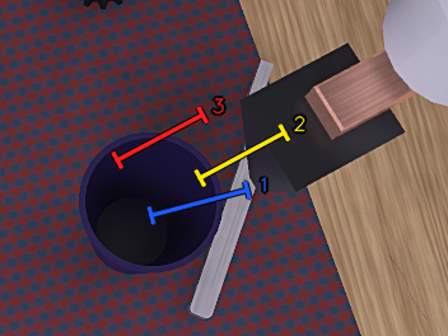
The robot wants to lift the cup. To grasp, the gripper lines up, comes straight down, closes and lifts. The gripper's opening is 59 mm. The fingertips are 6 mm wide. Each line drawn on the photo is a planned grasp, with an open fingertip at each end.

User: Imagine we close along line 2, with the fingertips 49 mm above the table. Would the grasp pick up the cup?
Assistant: No
